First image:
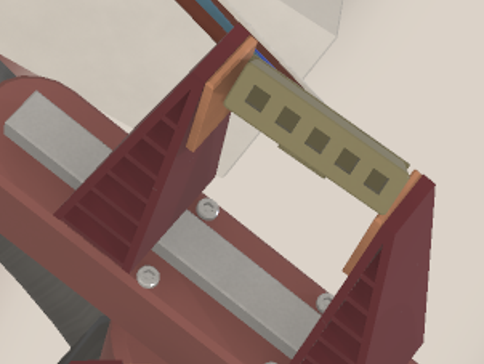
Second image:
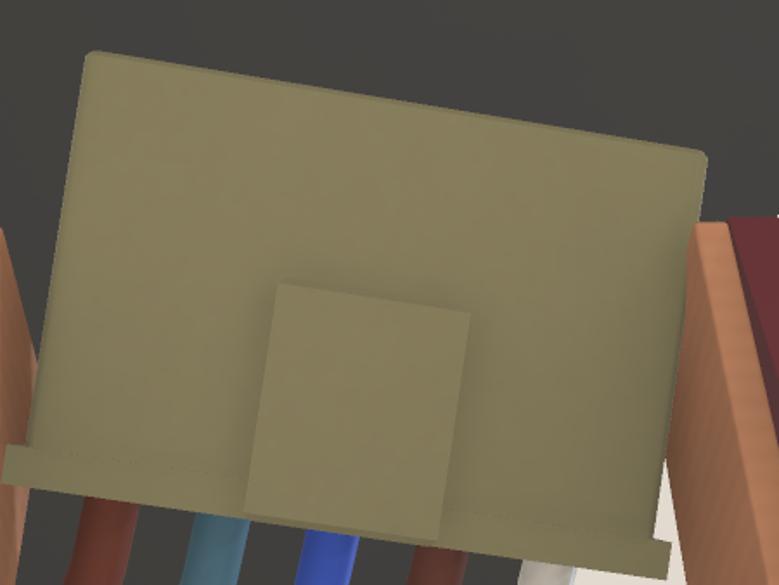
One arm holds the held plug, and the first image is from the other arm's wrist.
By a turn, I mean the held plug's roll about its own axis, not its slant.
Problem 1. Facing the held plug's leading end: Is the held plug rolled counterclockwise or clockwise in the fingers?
Counterclockwise

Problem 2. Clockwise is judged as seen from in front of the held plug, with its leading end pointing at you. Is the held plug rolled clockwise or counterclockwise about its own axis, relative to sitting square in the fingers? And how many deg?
3.3° counterclockwise
